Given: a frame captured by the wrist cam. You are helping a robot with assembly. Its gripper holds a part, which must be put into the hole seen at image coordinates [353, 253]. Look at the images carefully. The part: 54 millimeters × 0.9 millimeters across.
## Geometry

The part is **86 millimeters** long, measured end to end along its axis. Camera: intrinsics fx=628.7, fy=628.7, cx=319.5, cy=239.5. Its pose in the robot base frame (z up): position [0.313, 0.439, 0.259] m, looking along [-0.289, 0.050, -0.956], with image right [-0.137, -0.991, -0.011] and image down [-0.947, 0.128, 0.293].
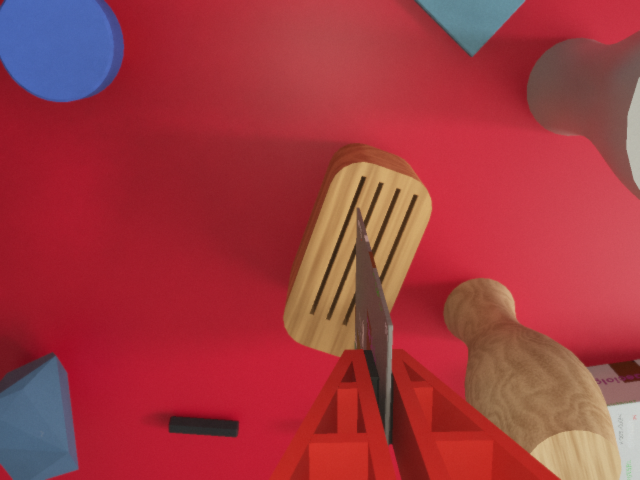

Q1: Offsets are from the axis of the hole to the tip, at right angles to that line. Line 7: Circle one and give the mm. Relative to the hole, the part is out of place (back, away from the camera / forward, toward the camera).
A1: Back, away from the camera, 5 mm

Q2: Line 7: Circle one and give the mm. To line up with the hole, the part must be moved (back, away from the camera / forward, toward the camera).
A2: Forward, toward the camera, 5 mm

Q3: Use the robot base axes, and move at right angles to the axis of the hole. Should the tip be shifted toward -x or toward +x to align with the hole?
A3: +x

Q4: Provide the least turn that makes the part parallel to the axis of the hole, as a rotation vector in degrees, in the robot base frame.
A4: [-1, 1, 0]

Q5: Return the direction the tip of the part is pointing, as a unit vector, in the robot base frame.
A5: [0.02, 0.02, -1.00]

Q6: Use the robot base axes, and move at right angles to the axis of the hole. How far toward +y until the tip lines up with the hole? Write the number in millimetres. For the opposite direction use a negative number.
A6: 0

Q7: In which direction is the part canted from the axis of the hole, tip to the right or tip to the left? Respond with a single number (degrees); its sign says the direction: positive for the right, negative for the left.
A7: -1.2

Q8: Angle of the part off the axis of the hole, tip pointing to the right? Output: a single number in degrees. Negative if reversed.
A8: -1.2

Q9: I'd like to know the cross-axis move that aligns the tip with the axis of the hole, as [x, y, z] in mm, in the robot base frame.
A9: [4.9, -0.4, 0.0]

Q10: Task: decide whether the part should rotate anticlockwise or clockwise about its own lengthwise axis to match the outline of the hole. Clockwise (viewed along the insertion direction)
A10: Clockwise

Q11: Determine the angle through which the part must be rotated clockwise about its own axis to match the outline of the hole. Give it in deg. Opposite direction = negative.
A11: 19.7

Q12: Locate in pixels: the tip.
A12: (356, 286)

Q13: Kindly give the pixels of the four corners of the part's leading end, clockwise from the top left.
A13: (356, 211), (359, 211), (357, 356), (354, 356)

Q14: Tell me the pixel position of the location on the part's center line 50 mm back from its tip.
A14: (370, 360)

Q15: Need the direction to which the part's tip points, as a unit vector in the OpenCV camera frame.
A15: [-0.01, -0.31, 0.95]

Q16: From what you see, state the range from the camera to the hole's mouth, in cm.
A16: 22.5 cm

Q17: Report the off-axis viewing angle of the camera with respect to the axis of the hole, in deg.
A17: 18.5 degrees

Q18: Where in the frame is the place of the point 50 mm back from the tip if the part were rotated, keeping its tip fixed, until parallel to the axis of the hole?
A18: (365, 358)

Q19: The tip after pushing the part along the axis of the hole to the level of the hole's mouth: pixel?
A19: (354, 266)
